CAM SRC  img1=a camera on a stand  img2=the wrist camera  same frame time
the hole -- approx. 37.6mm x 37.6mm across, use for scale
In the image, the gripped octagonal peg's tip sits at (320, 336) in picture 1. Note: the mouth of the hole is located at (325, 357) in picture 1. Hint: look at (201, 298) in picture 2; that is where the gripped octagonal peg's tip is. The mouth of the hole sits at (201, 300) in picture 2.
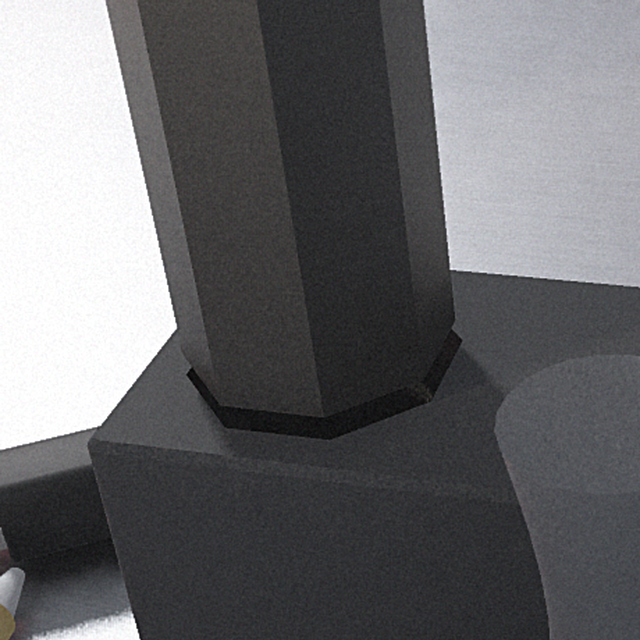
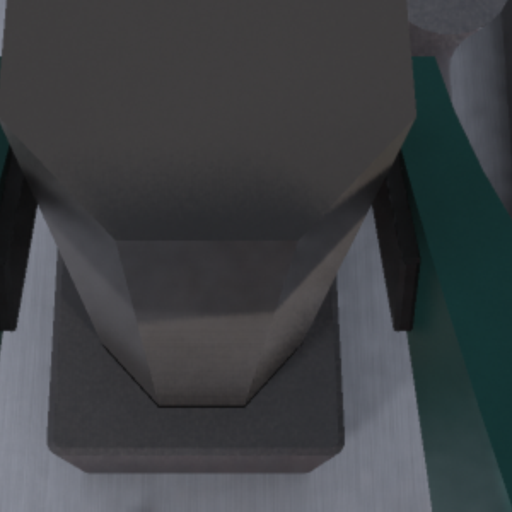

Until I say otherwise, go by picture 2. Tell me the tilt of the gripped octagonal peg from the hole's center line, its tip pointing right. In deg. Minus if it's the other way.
0
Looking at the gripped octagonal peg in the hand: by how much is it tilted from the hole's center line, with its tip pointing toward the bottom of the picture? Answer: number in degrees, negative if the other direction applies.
0
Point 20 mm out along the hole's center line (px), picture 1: (307, 240)
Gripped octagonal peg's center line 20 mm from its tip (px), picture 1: (301, 218)
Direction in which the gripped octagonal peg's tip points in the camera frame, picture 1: [0.04, 0.82, 0.57]
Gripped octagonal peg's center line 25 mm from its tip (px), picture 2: (202, 271)
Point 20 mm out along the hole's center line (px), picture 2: (201, 279)
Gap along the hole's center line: 3.6 mm
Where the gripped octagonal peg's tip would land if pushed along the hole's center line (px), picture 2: (201, 302)
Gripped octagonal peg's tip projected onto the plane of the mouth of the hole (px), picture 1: (323, 357)
